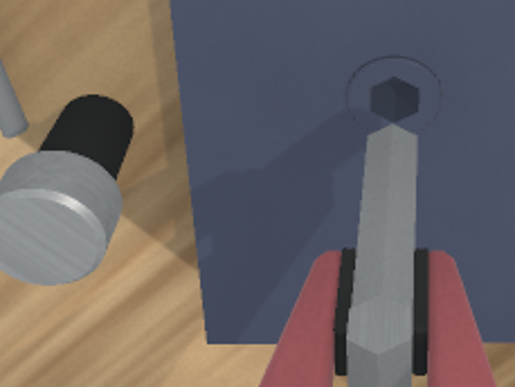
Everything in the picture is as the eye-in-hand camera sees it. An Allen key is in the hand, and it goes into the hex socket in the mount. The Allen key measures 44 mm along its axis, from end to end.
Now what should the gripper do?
It's lined up and straight, so slide it straight in.
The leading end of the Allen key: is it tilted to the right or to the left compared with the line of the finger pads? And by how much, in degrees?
0 degrees
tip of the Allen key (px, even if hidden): [392, 144]
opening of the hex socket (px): [394, 100]
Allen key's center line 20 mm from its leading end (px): [387, 236]
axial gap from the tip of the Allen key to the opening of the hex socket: 12 mm
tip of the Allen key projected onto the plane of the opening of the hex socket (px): [395, 99]
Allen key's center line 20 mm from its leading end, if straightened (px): [387, 237]
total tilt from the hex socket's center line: 0 degrees
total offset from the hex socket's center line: 0 mm
